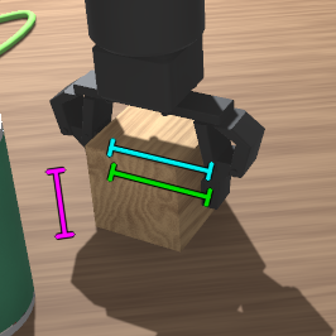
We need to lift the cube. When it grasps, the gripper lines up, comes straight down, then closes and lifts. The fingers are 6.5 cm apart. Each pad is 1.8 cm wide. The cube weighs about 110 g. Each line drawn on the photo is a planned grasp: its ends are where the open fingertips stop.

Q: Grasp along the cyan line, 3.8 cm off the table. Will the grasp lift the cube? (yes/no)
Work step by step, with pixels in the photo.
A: Open fingertips: [111, 147] and [209, 171]
Way in: clear.
The fingers overlap it by 1.9 cm from their tips.
Width at the pads: 5.7 cm
Once gripped, the pads press on it head-on.
Weight: about 110 g
Center of mass: [158, 172], 0.1 cm horizontally from the middle of where it's gripped
The pads can hold that.
Answer: yes
